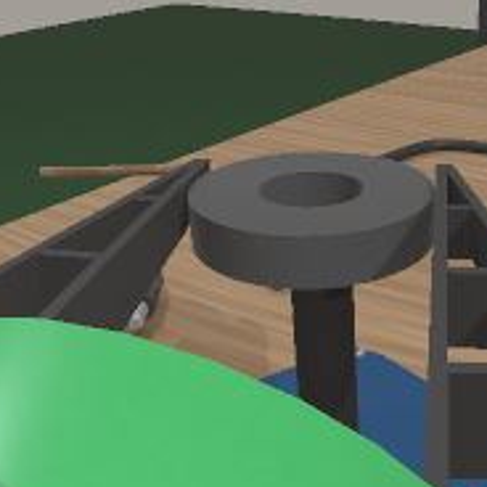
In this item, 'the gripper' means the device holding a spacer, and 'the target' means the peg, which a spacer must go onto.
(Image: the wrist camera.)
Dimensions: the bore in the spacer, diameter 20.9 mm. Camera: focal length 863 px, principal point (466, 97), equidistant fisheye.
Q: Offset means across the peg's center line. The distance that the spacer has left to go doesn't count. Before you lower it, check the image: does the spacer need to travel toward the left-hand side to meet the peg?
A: No
